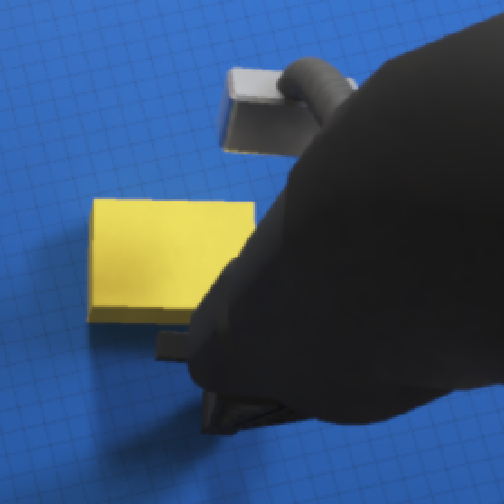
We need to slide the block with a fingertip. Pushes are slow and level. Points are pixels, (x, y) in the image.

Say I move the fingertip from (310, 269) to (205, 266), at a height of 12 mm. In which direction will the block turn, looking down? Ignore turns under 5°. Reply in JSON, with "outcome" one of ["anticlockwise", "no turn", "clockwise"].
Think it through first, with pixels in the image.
In the image, it goes mostly left.
The center of mass is at (168, 263).
The push's line passes through the center of mass.
Pushing left, through the center of mass, slides it with almost no turn.
Answer: {"outcome": "no turn"}
